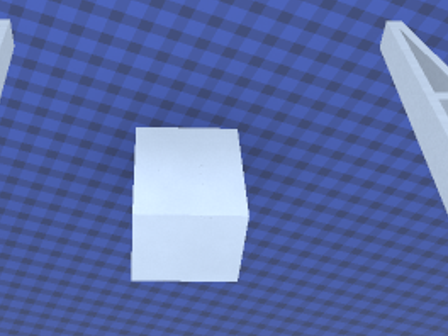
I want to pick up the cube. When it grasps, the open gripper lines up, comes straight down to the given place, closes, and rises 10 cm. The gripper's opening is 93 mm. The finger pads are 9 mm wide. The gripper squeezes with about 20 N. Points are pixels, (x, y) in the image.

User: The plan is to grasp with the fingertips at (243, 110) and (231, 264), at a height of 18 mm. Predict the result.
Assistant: It's held firmly, and lifts cleanly.
